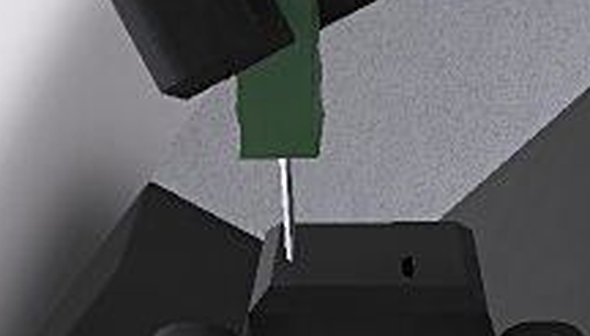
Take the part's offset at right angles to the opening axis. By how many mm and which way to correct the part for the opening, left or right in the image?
13.5 mm right
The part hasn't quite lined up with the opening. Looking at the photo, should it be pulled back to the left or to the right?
It should be pulled back to the right.
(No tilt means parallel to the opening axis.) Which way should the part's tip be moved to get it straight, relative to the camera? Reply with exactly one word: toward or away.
toward
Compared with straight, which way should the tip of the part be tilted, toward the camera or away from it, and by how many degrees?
Toward the camera, 3.0°
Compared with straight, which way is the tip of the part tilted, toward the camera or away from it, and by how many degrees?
Away from the camera, 3.0°
